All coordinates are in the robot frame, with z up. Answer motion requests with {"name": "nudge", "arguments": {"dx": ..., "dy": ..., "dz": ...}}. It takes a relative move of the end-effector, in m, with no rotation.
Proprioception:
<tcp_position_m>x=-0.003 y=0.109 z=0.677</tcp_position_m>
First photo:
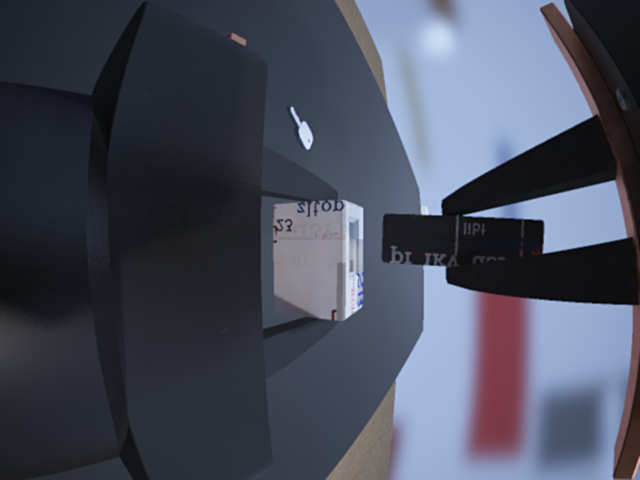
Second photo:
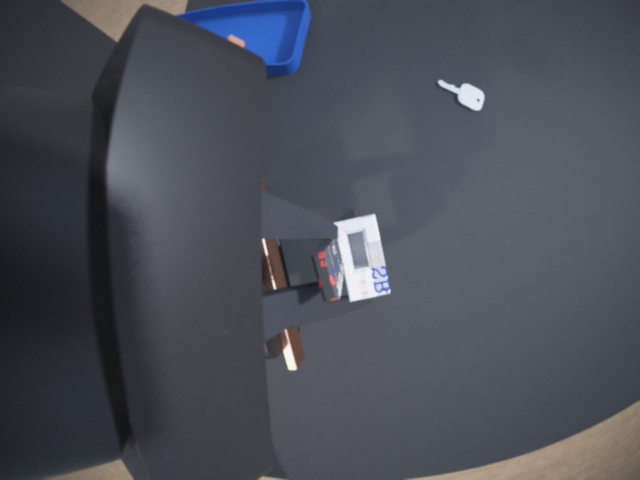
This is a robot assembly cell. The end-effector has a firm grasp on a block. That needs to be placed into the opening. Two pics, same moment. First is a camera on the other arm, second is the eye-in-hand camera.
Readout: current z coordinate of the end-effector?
0.677 m
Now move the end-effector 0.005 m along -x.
{"name": "nudge", "arguments": {"dx": -0.005, "dy": 0.000, "dz": 0.000}}
